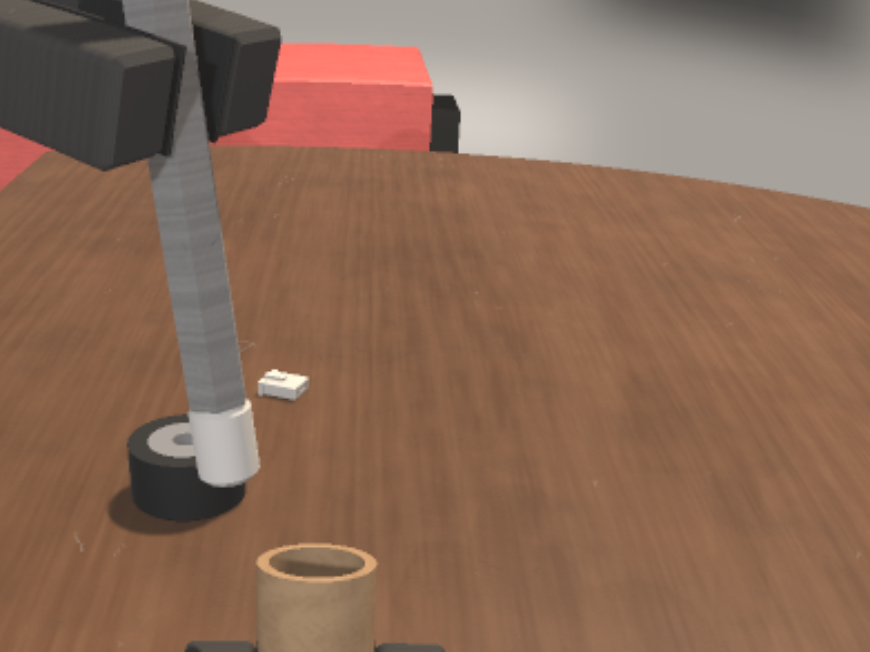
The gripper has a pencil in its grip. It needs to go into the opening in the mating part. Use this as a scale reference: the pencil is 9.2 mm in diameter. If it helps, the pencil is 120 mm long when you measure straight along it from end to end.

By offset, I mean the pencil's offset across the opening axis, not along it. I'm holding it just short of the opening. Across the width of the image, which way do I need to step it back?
To the right.
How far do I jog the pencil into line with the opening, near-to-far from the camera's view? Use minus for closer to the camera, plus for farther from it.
-9.5 mm
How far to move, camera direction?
9.5 mm toward the camera.
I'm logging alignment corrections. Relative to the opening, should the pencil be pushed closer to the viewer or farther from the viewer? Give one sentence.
It should be pushed closer to the viewer.
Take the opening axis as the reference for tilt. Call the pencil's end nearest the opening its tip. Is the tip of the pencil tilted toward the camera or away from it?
away
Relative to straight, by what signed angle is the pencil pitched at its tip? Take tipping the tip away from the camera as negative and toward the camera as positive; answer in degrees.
-11°
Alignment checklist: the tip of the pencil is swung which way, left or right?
right
